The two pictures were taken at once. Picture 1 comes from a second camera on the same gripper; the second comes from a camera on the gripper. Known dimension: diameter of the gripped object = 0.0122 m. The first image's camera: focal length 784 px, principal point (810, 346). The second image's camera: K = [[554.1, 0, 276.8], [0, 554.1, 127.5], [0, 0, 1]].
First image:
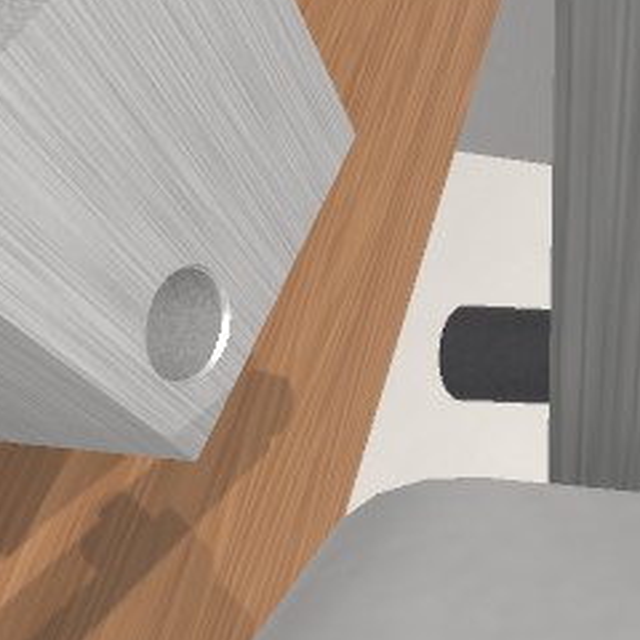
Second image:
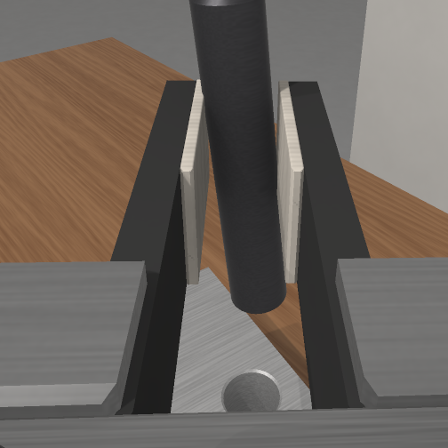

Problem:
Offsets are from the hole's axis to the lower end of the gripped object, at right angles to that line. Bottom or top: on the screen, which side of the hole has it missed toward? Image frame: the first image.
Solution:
top
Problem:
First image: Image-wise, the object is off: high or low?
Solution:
High
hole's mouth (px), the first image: (191, 325)
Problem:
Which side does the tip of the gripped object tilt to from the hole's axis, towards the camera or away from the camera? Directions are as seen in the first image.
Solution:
away
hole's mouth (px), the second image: (251, 395)
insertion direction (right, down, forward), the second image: [-0.03, 0.88, 0.48]
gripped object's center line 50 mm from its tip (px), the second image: (236, 87)
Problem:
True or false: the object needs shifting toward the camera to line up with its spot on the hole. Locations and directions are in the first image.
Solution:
True
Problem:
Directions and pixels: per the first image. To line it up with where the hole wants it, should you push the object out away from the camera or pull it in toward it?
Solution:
Pull in
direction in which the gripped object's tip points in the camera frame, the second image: [0.06, 0.87, 0.49]
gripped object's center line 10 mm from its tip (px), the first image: (536, 356)
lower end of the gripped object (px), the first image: (456, 352)
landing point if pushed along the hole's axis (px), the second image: (257, 382)
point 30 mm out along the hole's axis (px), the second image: (253, 303)
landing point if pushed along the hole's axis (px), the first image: (211, 322)
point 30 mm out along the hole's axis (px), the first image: (452, 356)
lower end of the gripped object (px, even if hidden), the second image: (258, 294)
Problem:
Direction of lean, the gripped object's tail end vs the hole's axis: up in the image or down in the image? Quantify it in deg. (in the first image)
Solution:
up, 4°
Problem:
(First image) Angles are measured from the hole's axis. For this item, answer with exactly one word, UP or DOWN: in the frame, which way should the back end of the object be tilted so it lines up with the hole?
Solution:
DOWN
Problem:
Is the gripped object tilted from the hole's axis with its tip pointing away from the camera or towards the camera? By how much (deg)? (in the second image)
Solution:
away, 1°
